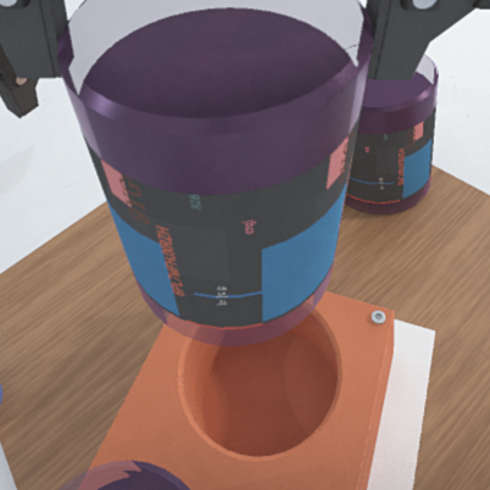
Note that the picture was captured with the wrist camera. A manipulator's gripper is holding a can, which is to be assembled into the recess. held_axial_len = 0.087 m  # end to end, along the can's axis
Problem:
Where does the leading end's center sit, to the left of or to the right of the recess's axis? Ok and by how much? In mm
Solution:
right, 5.8 mm
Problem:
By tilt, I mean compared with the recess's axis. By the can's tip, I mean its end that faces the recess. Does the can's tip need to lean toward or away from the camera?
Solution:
It needs to lean toward the camera.
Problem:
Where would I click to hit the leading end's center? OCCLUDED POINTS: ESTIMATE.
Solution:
[232, 247]
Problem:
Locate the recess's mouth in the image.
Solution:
[257, 364]
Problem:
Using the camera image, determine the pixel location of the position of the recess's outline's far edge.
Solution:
[234, 297]
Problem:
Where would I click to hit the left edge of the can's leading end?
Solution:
[142, 276]
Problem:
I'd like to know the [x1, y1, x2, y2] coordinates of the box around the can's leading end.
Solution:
[140, 176, 326, 341]
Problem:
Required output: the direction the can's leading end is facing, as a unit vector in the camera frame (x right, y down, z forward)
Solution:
[0.06, 0.73, 0.69]
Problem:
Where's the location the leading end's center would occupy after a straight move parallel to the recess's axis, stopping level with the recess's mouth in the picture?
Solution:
[269, 355]
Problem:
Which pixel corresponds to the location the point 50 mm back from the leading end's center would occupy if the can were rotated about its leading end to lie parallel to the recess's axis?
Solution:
[194, 135]
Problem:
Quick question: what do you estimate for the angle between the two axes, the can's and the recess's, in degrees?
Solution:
9 degrees
